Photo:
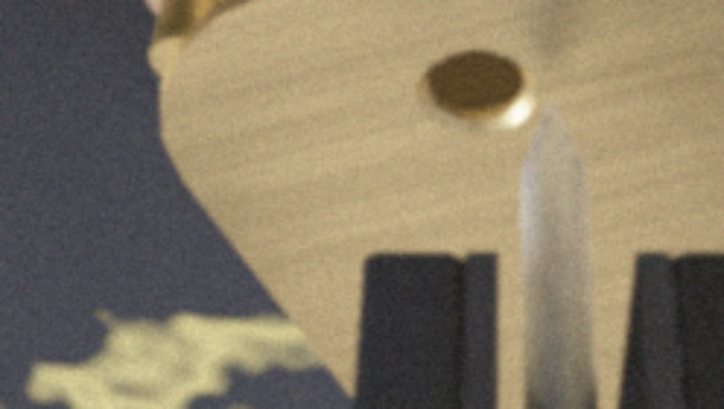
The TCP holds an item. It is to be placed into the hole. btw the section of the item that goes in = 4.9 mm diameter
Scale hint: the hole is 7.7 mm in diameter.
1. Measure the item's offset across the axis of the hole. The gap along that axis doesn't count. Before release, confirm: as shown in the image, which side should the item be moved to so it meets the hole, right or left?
Left
